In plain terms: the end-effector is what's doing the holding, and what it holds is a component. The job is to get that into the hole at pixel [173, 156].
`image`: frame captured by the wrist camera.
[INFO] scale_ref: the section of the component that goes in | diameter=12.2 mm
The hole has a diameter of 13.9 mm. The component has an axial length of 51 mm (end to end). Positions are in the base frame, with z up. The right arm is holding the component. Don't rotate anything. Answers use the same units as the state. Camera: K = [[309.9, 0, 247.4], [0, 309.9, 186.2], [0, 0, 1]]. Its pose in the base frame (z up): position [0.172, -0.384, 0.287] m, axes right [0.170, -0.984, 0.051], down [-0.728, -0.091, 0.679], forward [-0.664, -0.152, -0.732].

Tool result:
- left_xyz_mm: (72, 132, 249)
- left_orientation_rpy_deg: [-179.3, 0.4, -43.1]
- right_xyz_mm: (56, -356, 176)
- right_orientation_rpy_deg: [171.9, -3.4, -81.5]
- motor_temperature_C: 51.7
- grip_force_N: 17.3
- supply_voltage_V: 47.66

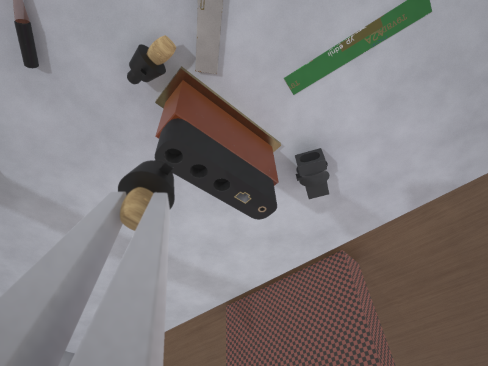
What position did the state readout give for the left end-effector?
(72, 132, 249)

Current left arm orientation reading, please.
[-179.3, 0.4, -43.1]

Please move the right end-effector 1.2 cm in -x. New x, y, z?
(44, -356, 176)
